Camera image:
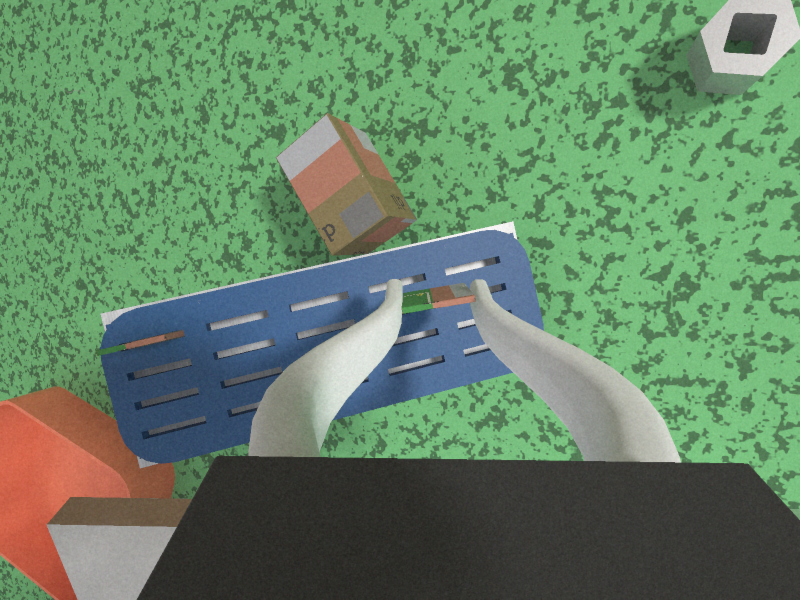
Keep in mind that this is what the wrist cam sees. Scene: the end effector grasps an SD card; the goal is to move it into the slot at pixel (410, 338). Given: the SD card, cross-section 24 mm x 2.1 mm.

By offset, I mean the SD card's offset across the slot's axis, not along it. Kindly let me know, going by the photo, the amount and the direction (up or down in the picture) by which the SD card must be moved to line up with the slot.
Down, 20 mm
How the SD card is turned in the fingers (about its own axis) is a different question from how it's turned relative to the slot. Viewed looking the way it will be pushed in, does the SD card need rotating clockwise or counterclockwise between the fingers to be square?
clockwise
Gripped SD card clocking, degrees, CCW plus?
+10°
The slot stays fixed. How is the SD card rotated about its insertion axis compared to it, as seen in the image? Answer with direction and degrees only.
clockwise 3 degrees
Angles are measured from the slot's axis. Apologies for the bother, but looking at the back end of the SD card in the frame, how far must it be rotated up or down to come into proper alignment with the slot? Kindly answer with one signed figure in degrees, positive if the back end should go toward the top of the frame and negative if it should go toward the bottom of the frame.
+9°
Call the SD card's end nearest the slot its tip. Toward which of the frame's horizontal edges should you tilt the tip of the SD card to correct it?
Toward the bottom edge
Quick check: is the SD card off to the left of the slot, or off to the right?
It's off to the right.
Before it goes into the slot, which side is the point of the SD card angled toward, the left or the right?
It's angled toward the right.
